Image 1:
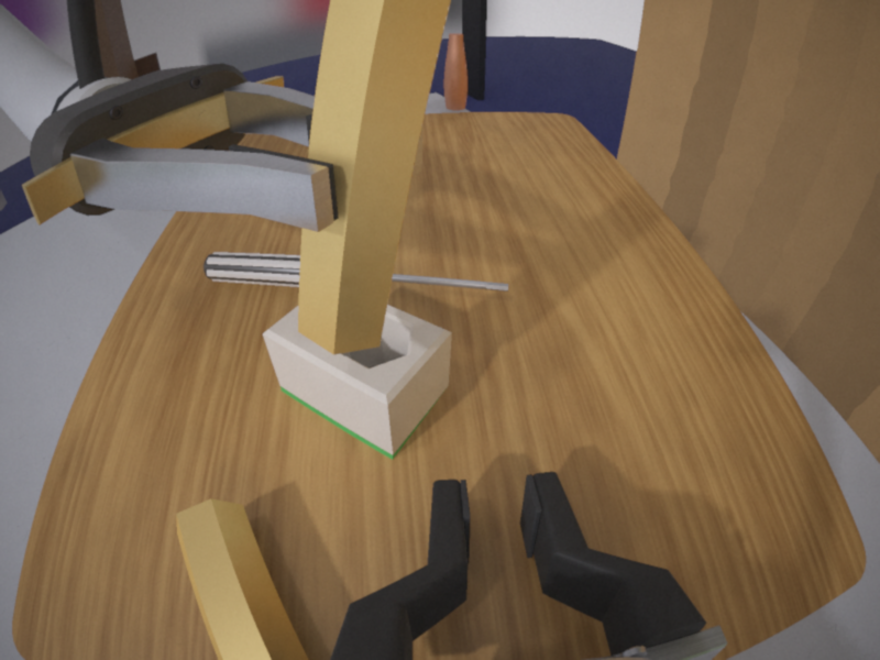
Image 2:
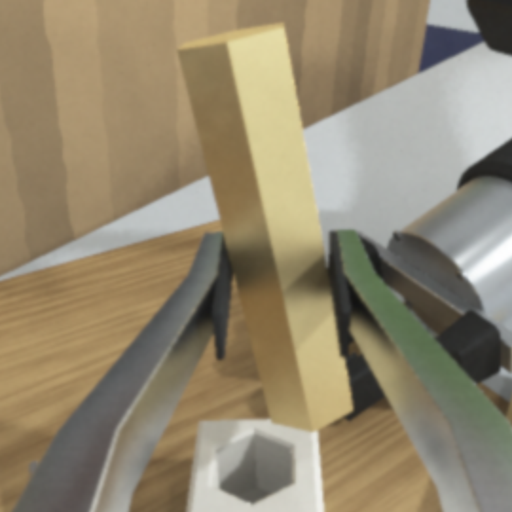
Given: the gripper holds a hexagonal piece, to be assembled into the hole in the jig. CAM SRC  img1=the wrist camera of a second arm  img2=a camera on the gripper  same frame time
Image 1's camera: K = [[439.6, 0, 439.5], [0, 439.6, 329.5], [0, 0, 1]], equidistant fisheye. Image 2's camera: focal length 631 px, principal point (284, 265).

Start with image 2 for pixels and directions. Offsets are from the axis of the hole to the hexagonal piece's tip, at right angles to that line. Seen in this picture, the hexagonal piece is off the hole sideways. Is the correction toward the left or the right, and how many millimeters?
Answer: Toward the left, 16.8 mm
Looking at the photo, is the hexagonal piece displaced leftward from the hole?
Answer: No
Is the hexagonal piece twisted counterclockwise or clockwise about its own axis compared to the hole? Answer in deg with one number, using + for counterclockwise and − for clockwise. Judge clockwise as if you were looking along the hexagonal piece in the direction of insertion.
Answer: 0
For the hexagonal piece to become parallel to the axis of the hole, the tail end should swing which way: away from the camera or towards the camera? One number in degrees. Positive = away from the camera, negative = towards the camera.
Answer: -6
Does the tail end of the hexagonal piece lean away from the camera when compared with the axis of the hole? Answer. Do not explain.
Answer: Yes
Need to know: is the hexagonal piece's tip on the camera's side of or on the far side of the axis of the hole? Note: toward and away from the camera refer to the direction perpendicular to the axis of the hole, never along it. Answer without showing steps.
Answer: Far side
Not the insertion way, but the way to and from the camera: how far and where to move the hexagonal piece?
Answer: 3.6 mm closer to the camera
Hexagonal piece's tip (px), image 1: (342, 324)
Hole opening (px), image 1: (374, 337)
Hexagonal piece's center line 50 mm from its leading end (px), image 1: (366, 143)
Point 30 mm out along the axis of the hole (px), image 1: (367, 261)
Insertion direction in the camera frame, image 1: [-0.03, 0.73, 0.68]
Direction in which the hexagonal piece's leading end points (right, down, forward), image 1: [-0.21, 0.78, 0.59]
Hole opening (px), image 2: (252, 464)
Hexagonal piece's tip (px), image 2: (311, 401)
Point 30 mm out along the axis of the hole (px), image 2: (248, 385)
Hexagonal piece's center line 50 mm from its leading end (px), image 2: (275, 237)
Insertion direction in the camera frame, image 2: [0.01, 0.85, 0.52]
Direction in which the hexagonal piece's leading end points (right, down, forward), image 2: [0.19, 0.89, 0.42]
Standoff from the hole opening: 20.1 mm
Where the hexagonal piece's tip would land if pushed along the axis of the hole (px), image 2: (310, 453)
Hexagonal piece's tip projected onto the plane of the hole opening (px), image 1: (351, 373)
